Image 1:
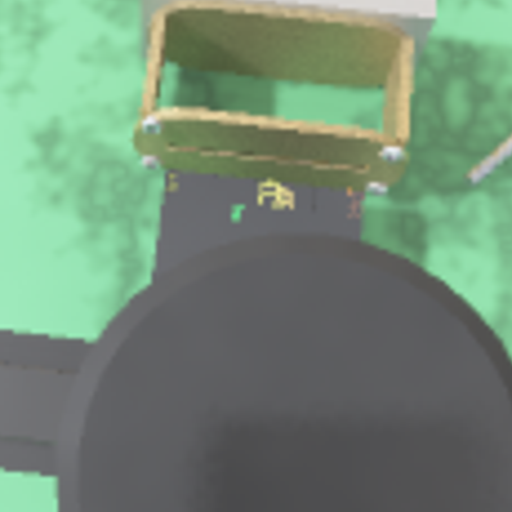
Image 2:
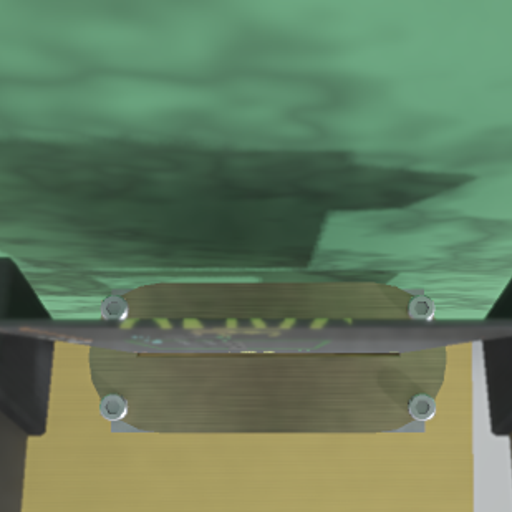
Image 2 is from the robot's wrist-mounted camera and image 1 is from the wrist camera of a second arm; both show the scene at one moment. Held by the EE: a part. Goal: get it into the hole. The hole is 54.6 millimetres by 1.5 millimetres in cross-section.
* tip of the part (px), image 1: [264, 180]
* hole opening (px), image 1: [267, 158]
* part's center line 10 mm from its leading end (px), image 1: [261, 213]
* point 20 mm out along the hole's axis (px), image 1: [260, 224]
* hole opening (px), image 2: [268, 351]
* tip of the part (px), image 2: [268, 350]
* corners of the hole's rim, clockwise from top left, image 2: [141, 347], [395, 347], [395, 355], [141, 355]
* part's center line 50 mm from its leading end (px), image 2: [268, 339]
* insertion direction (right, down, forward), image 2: [0.00, 0.04, 1.00]
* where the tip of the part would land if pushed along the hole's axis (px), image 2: [268, 351]
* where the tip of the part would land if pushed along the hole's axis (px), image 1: [267, 158]
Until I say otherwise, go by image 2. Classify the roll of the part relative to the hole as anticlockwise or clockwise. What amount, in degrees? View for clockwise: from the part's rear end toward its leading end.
0°
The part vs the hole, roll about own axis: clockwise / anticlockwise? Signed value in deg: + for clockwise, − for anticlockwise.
0
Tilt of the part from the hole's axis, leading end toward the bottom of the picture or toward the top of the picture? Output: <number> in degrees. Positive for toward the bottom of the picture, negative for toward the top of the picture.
0
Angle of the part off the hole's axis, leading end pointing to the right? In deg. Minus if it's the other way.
0
